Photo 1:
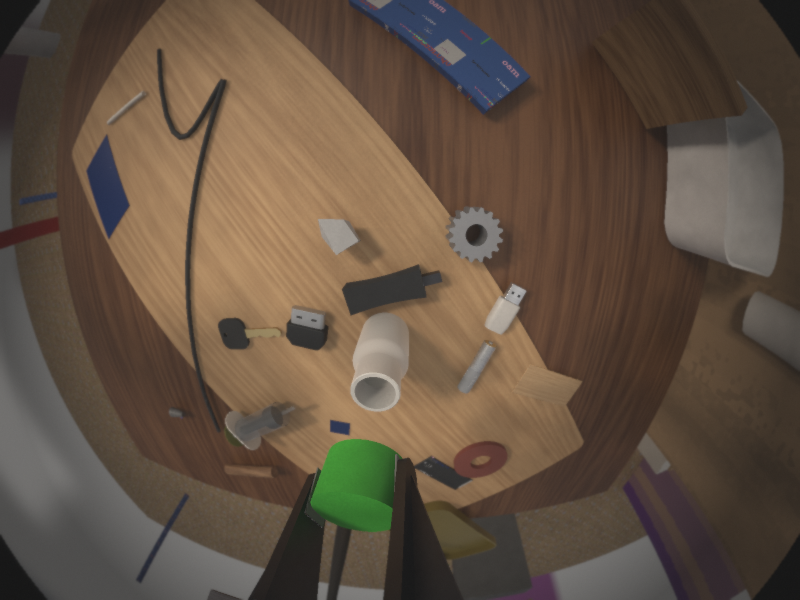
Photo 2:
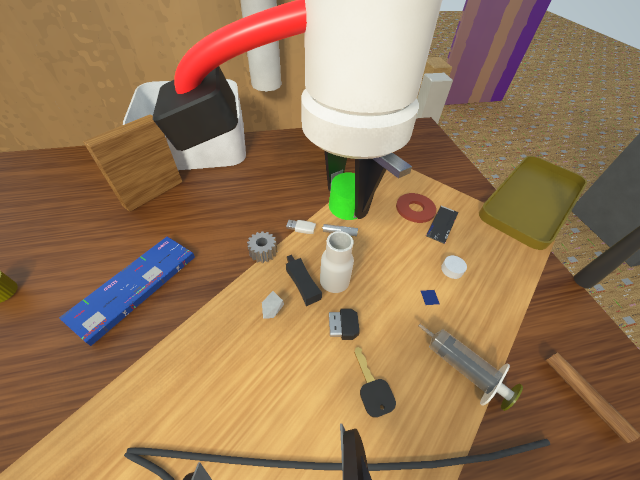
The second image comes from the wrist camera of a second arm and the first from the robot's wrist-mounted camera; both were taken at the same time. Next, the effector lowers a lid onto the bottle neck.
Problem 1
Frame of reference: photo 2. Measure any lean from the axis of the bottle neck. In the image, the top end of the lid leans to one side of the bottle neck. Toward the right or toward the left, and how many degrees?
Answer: Toward the right, 2°
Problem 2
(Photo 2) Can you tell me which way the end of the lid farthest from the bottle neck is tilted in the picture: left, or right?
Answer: Right
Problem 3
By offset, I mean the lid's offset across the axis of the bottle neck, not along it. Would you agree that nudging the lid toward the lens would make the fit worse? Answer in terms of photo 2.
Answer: No
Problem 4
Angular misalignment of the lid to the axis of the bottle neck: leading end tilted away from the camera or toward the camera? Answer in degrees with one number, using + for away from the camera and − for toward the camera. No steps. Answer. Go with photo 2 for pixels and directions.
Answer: 3
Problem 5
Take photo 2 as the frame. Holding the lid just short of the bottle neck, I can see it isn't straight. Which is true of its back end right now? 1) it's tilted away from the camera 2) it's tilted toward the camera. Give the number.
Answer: 2
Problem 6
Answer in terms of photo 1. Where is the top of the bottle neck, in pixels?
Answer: (375, 393)
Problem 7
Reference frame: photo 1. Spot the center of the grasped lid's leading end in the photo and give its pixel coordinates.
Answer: (366, 463)
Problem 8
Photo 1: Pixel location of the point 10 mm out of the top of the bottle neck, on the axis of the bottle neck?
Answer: (372, 406)
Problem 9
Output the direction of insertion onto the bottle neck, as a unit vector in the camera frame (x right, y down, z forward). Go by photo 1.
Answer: [0.03, -0.33, 0.94]
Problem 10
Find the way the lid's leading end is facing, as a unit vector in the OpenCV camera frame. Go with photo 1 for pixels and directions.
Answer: [0.09, -0.35, 0.93]
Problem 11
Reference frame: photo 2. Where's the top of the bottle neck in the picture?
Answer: (340, 240)
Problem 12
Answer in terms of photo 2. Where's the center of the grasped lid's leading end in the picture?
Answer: (346, 206)
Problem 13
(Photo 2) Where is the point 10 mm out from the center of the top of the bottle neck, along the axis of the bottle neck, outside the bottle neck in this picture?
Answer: (341, 234)
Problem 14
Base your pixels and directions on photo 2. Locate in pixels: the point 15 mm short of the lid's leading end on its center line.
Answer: (349, 193)
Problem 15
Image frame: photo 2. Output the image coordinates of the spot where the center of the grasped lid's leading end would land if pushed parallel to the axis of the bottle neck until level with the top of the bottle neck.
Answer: (342, 239)
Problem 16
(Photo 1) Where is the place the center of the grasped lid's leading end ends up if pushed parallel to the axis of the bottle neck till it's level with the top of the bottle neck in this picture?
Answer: (376, 396)
